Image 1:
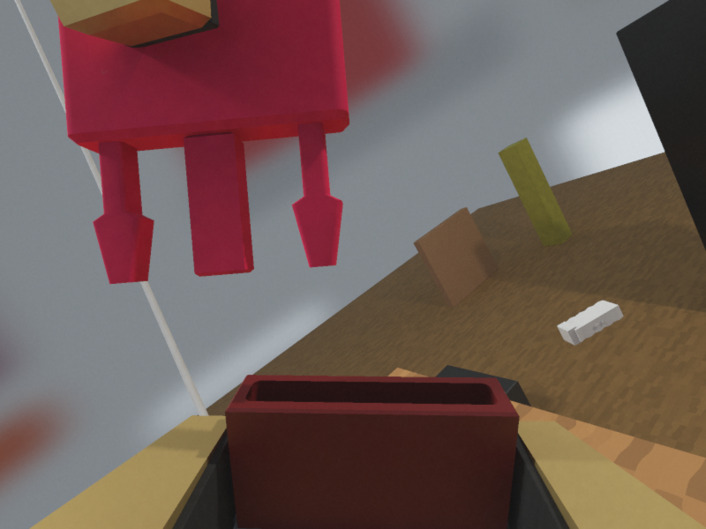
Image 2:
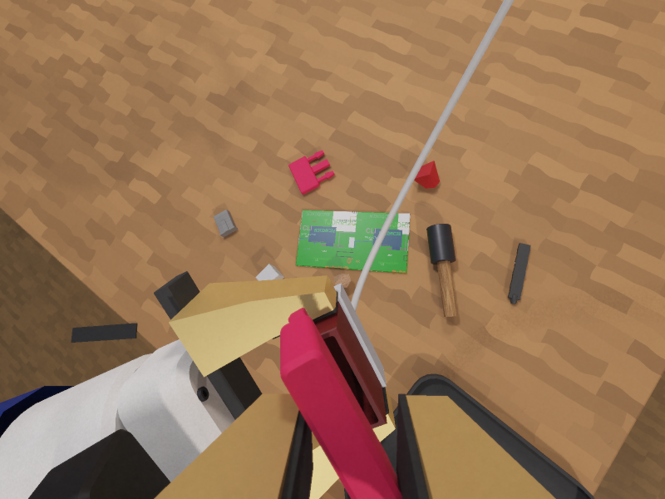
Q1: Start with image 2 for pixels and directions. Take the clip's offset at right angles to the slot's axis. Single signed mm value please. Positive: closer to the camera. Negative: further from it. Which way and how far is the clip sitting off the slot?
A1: 19.9
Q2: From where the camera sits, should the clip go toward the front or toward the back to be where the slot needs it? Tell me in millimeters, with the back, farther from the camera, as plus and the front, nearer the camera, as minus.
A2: +19.9 mm
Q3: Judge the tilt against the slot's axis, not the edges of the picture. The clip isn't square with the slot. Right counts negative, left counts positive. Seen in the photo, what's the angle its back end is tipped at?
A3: -10°
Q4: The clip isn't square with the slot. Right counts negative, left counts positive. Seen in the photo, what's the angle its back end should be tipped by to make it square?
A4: 10°
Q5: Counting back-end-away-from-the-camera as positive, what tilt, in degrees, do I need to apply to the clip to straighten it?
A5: 11 degrees
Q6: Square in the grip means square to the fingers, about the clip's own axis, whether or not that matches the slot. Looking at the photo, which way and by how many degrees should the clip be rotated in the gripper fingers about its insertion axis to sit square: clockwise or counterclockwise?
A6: clockwise, 27°
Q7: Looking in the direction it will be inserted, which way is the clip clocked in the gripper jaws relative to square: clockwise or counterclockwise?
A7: Counterclockwise
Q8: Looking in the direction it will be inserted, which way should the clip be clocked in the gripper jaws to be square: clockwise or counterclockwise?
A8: Clockwise
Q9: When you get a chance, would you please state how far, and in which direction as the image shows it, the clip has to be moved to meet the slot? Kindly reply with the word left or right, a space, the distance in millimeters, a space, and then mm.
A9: right 8.3 mm
